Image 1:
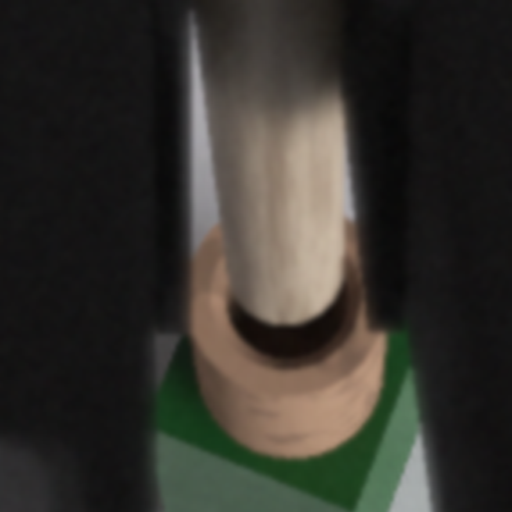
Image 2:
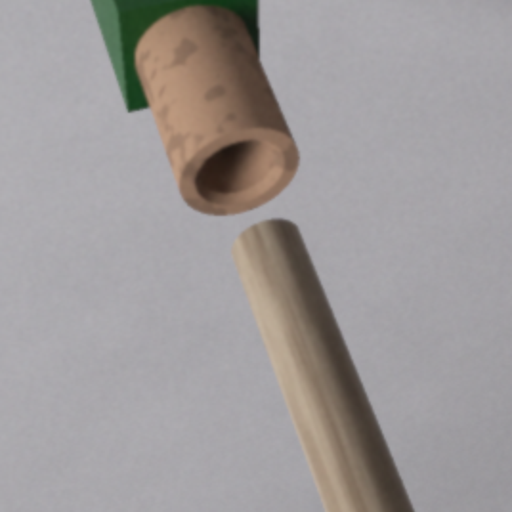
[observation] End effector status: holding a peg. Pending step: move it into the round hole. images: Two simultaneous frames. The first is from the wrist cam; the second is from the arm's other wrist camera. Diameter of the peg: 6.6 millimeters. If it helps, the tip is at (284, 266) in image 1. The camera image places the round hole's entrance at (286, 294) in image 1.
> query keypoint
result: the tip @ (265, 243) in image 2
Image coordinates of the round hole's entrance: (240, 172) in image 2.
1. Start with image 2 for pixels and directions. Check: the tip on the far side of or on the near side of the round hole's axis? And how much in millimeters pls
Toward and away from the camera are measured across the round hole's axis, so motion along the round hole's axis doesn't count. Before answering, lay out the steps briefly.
Image 2: tip at (265, 243), round hole at (240, 172)
Image 1: tip at (284, 266), round hole at (286, 294)
Let g be the gap along the axis, d the offset away from image 2's camera, and s the offset to the right in image 2
s ≈ -0.1 mm
In image 2 it looks 6.9 mm out along the axis: 0.77 g + 0.64 d = 6.9
In image 1 it looks 1.6 mm out along the axis: 0.24 g + 0.95 d + 0.2 s = 1.6
Solving: g = 9.5 mm, d = -0.7 mm
Answer: Near side, 0.7 mm
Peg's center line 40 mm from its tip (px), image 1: (270, 42)
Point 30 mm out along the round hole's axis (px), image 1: (278, 148)
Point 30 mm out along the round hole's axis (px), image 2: (338, 427)
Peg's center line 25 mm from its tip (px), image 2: (353, 469)
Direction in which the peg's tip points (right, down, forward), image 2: [-0.37, -0.63, 0.68]
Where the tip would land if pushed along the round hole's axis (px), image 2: (237, 168)
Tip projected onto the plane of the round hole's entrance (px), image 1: (286, 307)
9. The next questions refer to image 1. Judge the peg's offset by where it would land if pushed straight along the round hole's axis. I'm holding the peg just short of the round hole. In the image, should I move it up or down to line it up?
up
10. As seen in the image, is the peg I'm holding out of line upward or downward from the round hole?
downward
